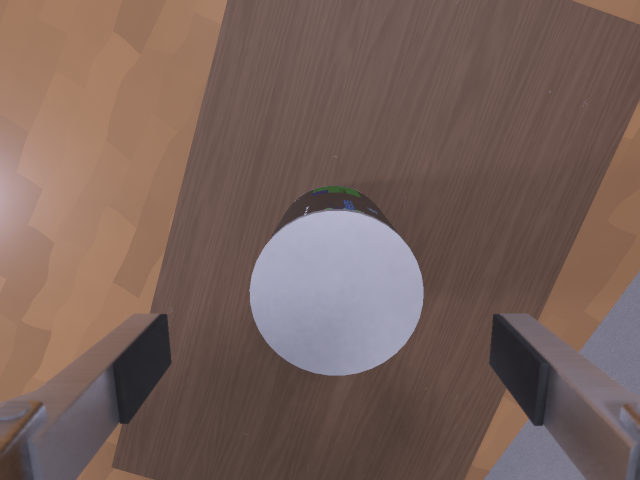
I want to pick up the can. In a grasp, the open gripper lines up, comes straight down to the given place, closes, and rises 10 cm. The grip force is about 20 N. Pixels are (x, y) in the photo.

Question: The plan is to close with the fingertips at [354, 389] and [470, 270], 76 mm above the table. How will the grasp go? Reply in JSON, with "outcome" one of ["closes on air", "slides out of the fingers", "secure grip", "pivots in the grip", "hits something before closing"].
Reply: {"outcome": "closes on air"}
